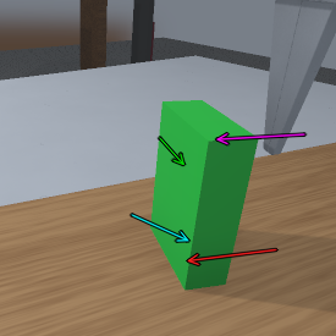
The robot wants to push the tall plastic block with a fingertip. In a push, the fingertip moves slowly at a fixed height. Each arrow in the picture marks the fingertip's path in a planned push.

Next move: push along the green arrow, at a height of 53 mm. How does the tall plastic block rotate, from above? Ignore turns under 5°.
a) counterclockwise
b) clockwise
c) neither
c
